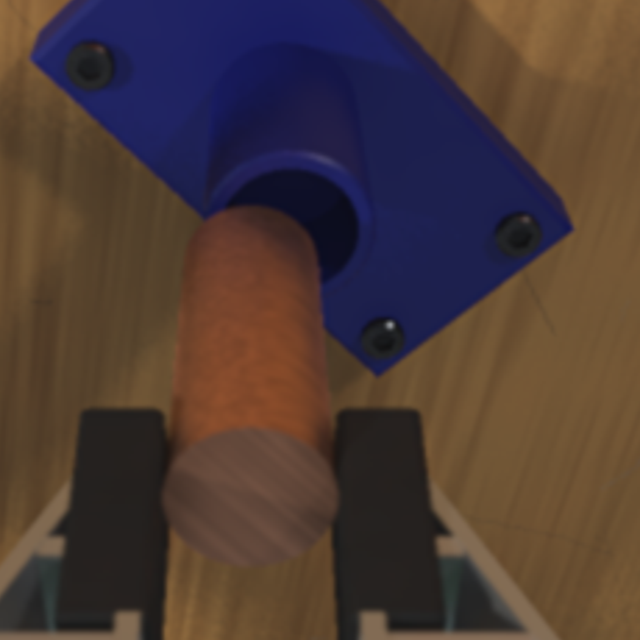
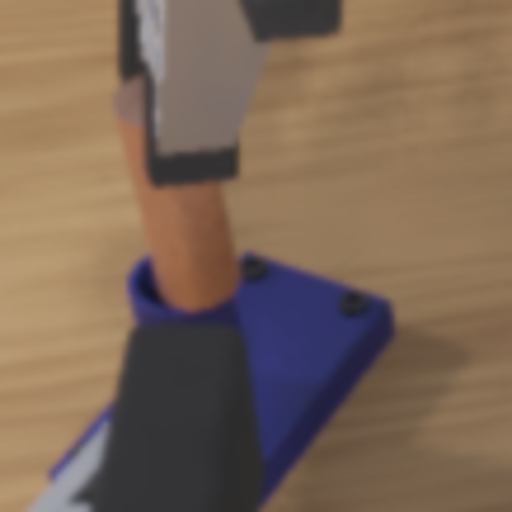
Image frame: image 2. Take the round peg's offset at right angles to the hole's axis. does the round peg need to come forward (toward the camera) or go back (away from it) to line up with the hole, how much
back, 3.9 mm
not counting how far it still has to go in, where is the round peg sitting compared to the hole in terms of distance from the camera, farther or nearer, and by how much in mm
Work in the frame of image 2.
nearer, 3.9 mm
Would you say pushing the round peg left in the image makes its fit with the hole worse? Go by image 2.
No
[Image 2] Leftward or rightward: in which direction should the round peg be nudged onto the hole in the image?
Leftward
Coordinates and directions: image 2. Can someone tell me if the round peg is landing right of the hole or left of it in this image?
It's landing right of it.
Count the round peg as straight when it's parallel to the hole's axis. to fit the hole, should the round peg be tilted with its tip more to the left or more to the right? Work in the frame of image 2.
left
